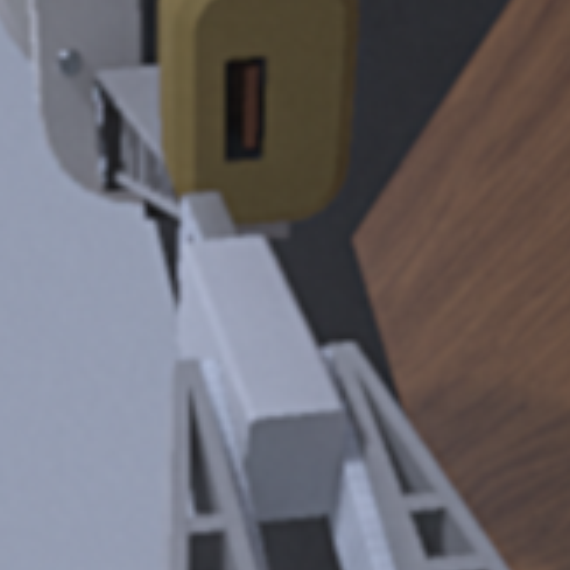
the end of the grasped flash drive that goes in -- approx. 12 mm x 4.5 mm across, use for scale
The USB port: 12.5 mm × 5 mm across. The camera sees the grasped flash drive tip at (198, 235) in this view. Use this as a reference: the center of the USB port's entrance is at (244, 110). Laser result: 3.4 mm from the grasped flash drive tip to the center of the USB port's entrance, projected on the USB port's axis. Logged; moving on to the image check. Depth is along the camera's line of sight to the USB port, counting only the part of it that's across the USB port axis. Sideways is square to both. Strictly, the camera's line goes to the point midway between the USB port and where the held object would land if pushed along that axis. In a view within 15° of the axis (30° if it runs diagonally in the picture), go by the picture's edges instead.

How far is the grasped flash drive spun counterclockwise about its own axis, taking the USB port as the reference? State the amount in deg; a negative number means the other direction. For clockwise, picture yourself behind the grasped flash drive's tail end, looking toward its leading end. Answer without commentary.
-1
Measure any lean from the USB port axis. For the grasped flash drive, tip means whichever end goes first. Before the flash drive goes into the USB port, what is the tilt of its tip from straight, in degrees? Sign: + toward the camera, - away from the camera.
+11°
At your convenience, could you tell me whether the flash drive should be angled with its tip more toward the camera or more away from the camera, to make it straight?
Away
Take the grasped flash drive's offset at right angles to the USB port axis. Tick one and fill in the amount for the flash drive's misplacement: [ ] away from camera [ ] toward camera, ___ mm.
Away from camera, 10.2 mm
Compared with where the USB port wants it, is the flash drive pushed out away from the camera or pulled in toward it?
Pushed out
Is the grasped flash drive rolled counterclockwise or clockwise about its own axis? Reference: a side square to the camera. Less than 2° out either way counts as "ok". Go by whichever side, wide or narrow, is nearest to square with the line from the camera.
Clockwise
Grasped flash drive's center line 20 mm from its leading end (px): (235, 328)
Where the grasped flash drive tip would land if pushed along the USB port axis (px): (194, 225)
